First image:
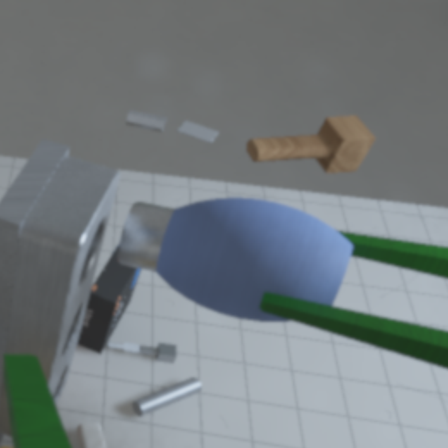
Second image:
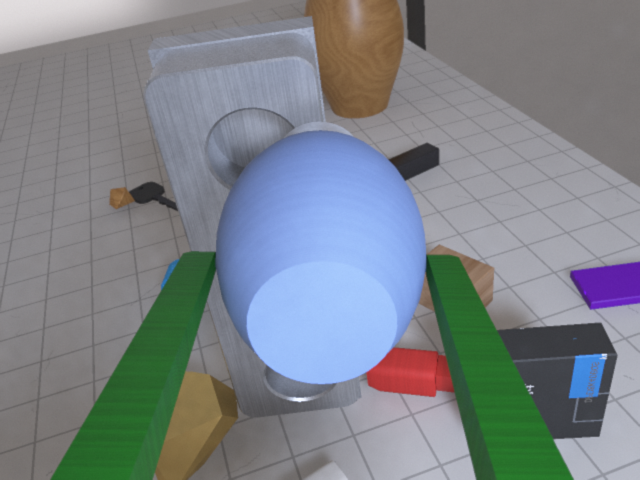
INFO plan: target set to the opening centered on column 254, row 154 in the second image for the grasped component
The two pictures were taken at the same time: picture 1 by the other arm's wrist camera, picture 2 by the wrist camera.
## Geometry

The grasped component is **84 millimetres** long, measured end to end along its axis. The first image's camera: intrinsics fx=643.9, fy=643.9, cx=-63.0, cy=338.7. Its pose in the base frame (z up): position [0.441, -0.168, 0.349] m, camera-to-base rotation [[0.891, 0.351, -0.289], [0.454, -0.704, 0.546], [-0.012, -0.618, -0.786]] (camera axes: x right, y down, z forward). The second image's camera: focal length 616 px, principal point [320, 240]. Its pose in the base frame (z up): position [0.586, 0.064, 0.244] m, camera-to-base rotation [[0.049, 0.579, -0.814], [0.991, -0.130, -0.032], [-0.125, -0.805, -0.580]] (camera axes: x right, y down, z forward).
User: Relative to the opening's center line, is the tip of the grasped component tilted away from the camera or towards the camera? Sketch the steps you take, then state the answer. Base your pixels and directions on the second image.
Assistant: Tip at [319, 164]
50 mm back along its center line: [320, 241]
If it were straight, that would be at [329, 261]
The difference has a component of 19.6 px towards the camera
At about 3.31 px/mm, that's 19.6 / 3.31 = 5.9 mm
Its tail end leans asin(5.9 / 50) = 7° that way, so its tip points away from the camera
So: Away

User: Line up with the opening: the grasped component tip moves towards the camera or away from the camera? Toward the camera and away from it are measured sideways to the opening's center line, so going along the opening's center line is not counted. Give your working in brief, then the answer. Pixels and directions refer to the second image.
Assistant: The second image: tip at [319, 164], opening at [254, 154]
The first image: tip at [127, 232], opening at [92, 252]
Let g be the gap along the axis, d the offset away from the second image's camera, and s the offset to the right in the second image
s ≈ 20.5 mm
In the second image it looks 1.3 mm out along the axis: 0.46 g + 0.88 d - 0.1 s = 1.3
In the first image it looks 11.6 mm out along the axis: 0.99 g + 0.07 d + 0.1 s = 11.6
Solving: g = 9.7 mm, d = -1.3 mm
So: Away

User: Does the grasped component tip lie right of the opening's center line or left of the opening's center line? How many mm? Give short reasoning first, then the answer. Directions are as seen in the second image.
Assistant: Tip at [319, 164], opening at [254, 154]
Gap along the axis ≈ 9.8 mm
Pushed straight in, it lands at [317, 149]
Its miss has a component of 63.2 px right
Scale that way ≈ 3.09 px/mm
Offset = 63.2 / 3.09 = 20.5 mm
So: 20.5 mm right

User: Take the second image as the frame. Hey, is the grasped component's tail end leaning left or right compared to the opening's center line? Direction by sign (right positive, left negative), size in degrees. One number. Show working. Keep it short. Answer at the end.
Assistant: Tip at [319, 164]
50 mm back along its center line: [320, 241]
If it were straight, that would be at [329, 261]
The difference has a component of 9.1 px left
At about 4.11 px/mm, that's 9.1 / 4.11 = 2.2 mm
Its tail end leans asin(2.2 / 50) = 3° that way, so its tip points right
So: -3

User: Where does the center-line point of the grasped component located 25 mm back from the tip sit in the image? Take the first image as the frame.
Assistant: [185, 245]

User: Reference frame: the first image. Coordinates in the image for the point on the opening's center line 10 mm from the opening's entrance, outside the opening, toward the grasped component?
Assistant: [115, 259]

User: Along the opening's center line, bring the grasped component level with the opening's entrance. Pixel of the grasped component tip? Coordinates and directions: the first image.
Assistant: [106, 225]

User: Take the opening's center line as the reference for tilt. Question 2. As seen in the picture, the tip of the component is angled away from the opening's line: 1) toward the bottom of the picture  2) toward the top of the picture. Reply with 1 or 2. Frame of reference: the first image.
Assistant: 1

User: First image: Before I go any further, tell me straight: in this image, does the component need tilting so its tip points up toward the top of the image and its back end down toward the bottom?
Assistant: Yes
